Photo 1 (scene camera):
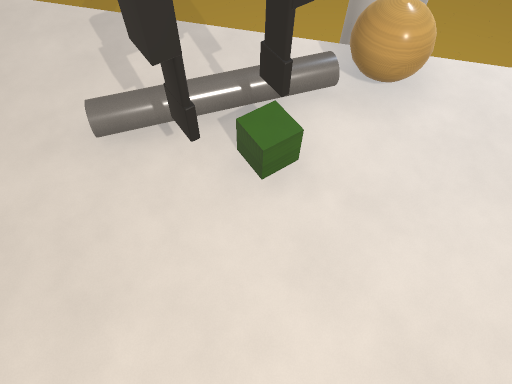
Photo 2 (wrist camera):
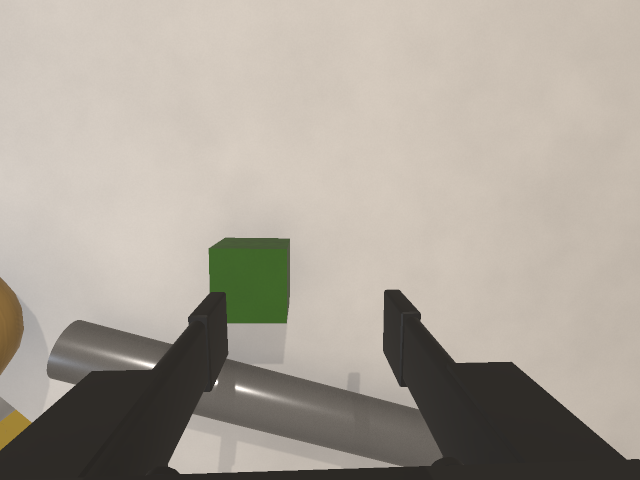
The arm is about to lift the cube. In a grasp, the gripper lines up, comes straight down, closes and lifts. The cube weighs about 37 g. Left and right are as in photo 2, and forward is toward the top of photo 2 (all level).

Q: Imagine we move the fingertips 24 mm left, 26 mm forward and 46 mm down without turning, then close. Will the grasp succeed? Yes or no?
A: Yes

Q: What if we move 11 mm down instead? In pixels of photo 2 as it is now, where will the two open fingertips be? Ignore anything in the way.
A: (232, 314) and (378, 312)

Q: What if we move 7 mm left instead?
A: (209, 323) and (365, 321)

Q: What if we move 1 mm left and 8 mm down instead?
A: (228, 316) and (376, 314)
